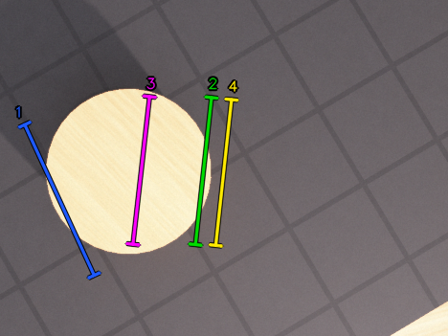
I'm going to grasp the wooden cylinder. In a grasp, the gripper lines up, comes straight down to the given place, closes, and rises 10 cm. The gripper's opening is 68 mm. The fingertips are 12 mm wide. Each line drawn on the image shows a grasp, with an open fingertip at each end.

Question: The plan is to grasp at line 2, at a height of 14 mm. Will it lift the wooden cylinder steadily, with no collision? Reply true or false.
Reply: false
